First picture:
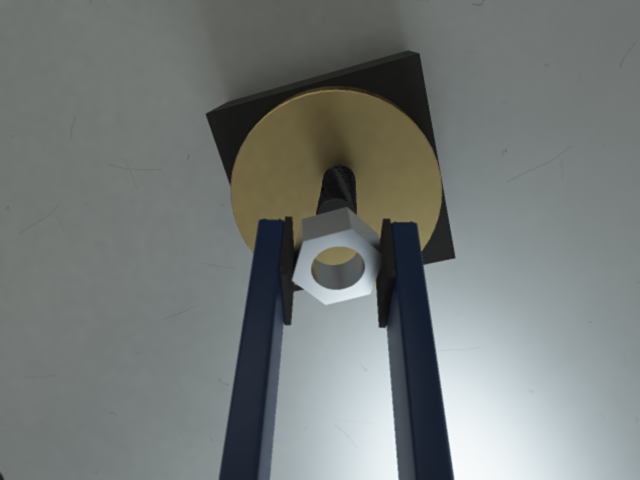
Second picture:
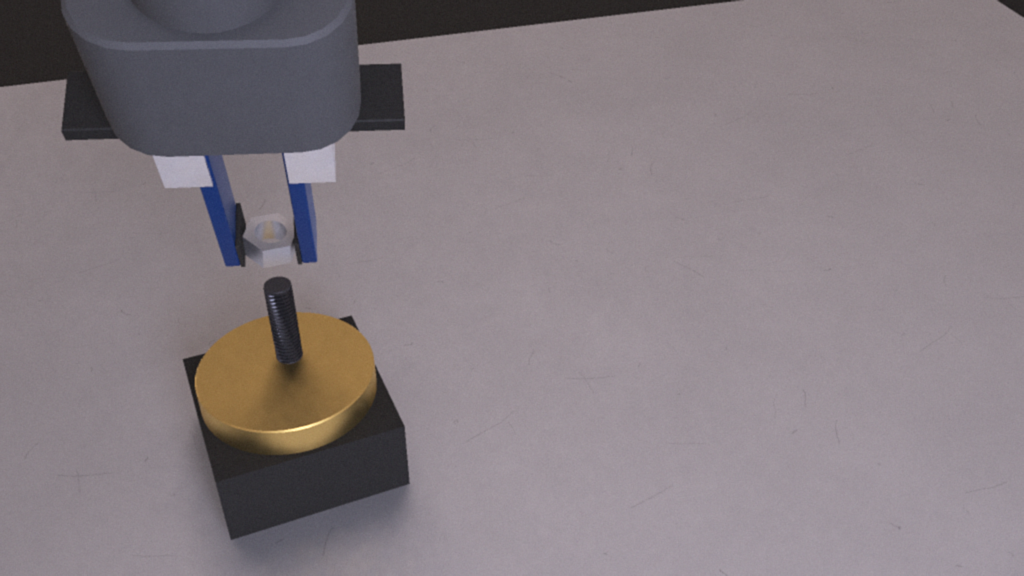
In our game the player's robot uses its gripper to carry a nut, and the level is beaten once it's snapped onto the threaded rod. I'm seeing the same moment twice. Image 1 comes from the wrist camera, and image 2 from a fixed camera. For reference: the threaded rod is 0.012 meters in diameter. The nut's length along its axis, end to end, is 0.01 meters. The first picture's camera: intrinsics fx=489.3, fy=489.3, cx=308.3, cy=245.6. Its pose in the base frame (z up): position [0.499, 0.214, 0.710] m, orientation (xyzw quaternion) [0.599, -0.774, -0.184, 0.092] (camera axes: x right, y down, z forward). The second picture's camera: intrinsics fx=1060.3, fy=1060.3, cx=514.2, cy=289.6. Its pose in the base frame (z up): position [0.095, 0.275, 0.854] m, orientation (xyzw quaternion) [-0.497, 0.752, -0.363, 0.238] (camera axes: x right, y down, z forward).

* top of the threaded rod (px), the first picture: (336, 218)
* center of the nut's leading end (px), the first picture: (334, 244)
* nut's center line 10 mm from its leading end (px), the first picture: (337, 268)
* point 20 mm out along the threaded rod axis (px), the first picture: (333, 246)
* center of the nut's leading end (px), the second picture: (271, 249)
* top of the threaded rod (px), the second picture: (277, 284)
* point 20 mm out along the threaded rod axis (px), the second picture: (270, 245)
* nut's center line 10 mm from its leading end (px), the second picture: (270, 231)
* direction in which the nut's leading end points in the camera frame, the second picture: [-0.14, 0.66, 0.74]
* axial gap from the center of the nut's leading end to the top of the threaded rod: 0.018 m
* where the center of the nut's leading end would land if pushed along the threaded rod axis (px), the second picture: (277, 284)
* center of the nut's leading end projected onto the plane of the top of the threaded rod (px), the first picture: (336, 219)

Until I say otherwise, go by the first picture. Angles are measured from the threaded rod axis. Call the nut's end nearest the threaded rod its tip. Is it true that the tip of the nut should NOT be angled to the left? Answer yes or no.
yes

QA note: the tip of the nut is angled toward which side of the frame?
Left

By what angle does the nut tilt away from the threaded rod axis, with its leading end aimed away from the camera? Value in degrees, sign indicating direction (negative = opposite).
-10

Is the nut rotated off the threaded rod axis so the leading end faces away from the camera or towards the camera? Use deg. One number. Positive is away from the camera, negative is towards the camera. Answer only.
-10

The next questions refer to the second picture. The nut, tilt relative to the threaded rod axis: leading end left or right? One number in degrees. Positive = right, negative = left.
-5
